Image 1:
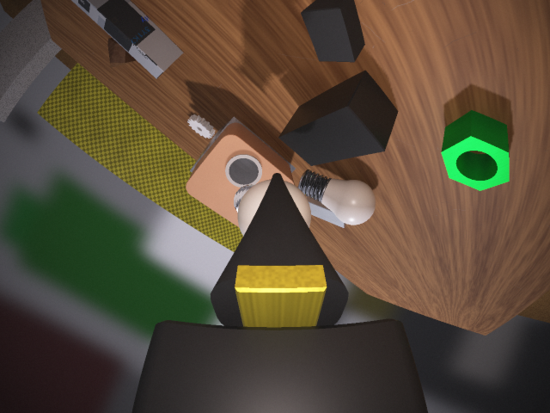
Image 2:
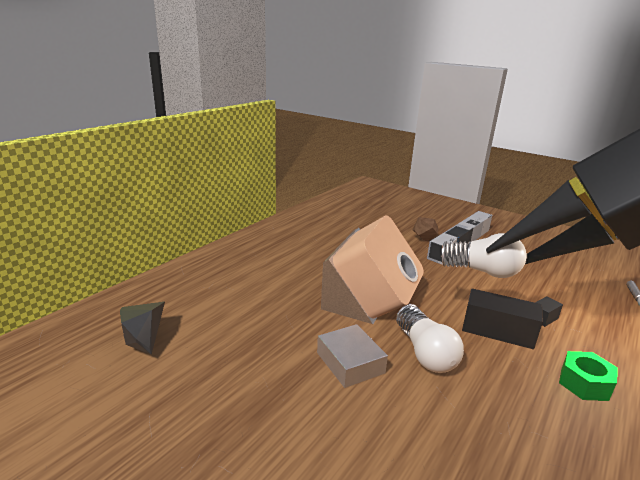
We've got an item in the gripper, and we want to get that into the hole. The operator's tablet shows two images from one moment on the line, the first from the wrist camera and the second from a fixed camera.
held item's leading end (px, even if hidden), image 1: [249, 200]
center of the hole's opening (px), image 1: [243, 171]
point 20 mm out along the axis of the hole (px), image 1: [242, 182]
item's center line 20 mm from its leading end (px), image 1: [256, 205]
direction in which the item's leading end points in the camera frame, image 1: [-0.37, -0.19, 0.91]
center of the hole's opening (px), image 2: [408, 266]
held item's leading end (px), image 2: [443, 253]
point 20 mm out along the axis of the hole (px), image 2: [424, 259]
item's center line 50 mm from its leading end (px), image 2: [498, 255]
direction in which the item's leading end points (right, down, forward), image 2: [-0.90, -0.03, 0.43]
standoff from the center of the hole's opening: 43.6 mm
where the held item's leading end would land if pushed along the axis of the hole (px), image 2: [407, 270]
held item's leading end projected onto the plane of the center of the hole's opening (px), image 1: [250, 175]
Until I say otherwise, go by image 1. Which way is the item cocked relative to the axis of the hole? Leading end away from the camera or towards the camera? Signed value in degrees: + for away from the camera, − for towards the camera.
25
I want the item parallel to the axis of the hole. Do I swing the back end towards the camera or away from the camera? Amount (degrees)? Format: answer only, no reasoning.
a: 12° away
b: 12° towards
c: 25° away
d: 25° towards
c
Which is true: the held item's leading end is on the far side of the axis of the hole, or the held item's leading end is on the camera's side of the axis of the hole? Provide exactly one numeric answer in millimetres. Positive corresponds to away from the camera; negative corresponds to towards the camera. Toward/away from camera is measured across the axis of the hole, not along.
2.6
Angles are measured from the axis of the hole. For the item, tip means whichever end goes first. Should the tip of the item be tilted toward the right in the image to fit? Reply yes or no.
yes
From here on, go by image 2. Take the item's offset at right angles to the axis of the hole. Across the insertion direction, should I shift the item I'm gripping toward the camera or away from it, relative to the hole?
I should shift it away from the camera.
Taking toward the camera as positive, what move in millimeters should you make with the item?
-6.3 mm
